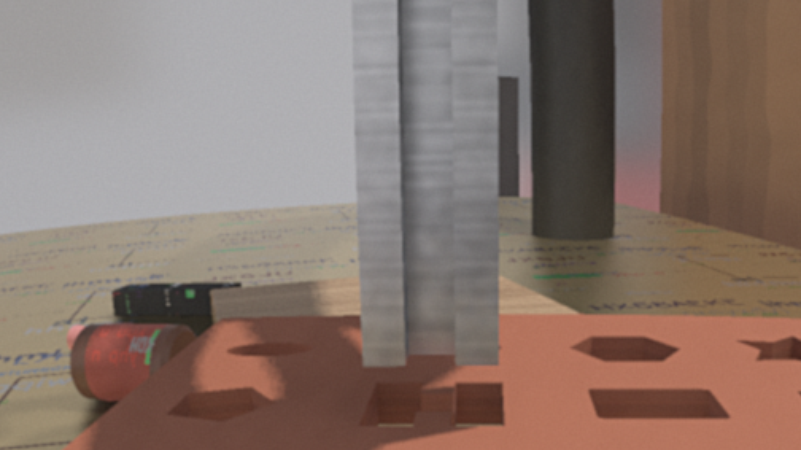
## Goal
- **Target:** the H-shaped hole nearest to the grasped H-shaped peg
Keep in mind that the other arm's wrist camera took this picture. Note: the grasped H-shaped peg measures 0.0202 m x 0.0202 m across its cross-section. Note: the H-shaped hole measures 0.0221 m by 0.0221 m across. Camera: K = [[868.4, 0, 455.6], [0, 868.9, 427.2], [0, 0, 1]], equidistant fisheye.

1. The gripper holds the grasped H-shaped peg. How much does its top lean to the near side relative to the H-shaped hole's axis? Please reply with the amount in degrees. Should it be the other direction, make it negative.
0
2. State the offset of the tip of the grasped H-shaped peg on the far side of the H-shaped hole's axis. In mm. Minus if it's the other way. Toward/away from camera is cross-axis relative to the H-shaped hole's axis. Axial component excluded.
0.2
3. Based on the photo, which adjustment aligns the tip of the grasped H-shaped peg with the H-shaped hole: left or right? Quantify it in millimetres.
0.0 mm
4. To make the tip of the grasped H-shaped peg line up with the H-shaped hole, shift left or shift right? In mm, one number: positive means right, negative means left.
0.0
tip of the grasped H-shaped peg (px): x=434, y=348
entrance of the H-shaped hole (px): x=435, y=402
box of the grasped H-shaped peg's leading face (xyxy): [363, 333, 498, 366]
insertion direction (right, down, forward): [0.01, 0.94, 0.34]
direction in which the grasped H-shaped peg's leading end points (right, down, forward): [0.01, 0.94, 0.34]
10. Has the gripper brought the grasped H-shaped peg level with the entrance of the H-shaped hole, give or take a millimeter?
no
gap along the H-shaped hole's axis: 9.0 mm
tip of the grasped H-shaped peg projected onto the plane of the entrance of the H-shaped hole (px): x=435, y=402
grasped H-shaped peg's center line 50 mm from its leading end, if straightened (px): x=429, y=29
